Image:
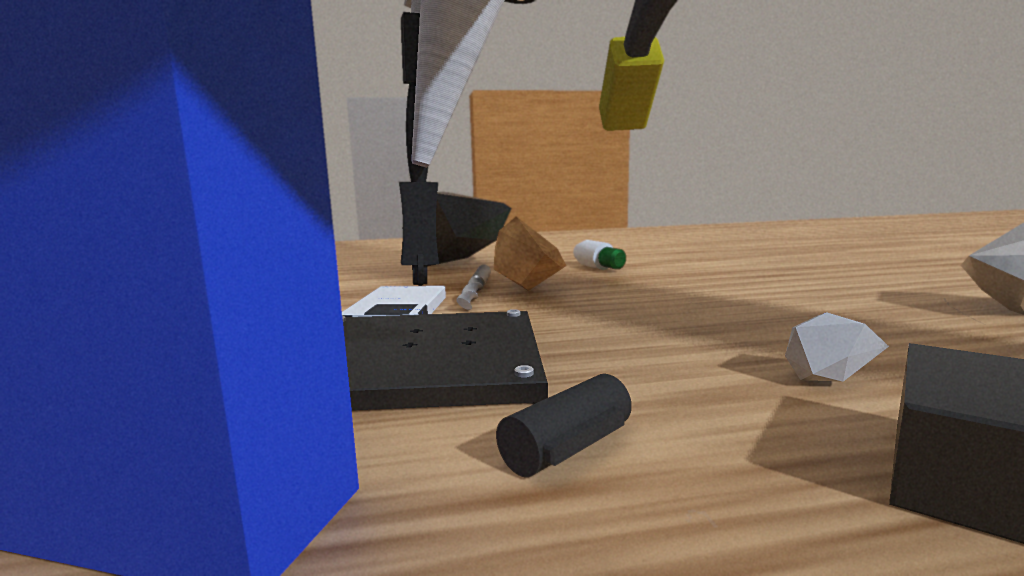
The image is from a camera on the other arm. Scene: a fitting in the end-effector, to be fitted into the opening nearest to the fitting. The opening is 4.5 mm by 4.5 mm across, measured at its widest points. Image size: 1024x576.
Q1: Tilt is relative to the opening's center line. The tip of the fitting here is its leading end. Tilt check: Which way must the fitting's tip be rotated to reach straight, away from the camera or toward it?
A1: The tip must be rotated 2° toward the camera.

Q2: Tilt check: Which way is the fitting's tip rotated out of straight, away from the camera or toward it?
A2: The tip is rotated 2° away from the camera.

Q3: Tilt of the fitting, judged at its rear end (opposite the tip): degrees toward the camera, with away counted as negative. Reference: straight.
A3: 2°

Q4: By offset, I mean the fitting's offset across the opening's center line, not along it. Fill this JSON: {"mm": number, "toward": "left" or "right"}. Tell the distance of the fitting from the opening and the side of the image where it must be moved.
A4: {"mm": 4.2, "toward": "left"}

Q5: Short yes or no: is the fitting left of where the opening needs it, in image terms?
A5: No

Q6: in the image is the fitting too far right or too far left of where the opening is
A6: too far right

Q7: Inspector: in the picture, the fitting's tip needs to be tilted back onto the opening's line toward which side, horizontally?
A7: Right
